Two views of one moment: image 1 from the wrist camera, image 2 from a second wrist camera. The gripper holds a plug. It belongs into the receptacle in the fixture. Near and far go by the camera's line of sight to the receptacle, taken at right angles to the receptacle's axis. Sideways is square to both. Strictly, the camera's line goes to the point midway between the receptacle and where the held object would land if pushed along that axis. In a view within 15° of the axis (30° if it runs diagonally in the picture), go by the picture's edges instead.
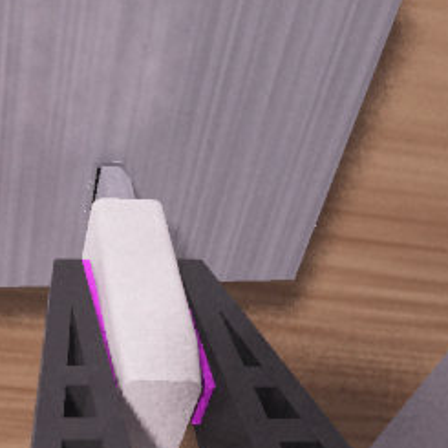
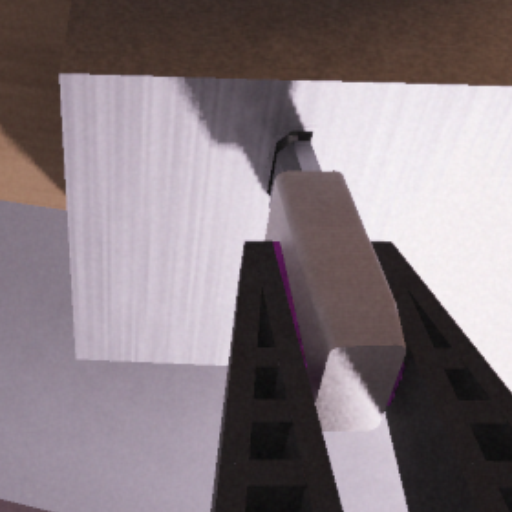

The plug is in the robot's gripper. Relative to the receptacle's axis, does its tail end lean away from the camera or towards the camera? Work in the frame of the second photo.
Towards

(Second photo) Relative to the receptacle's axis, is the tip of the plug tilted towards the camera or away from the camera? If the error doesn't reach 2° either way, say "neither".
Away
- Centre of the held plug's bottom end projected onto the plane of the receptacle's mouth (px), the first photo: (108, 199)
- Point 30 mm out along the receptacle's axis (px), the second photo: (312, 330)
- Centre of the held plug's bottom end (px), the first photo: (109, 203)

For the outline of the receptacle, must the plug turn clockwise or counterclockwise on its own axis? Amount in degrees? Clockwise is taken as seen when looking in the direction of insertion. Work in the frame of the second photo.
0°

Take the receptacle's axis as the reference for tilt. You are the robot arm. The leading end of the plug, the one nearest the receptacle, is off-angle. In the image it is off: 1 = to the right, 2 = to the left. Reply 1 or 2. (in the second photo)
2

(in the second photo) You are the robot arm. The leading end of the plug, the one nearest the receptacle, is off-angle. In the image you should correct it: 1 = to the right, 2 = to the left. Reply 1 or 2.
1
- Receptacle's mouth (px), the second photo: (288, 168)
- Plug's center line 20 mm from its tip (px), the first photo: (127, 300)
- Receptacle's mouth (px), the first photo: (107, 206)
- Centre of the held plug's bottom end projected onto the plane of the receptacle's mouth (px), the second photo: (287, 175)
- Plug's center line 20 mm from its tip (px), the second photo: (317, 272)
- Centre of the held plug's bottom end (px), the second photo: (287, 179)
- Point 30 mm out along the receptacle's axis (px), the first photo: (160, 349)
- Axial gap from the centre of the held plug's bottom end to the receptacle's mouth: 1 mm

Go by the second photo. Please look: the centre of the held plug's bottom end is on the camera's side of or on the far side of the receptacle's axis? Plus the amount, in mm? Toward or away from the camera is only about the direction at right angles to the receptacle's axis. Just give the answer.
1 mm to the far side

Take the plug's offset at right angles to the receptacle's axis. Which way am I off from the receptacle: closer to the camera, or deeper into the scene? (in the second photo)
Deeper into the scene.

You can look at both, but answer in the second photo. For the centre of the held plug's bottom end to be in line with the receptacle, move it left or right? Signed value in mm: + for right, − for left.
0
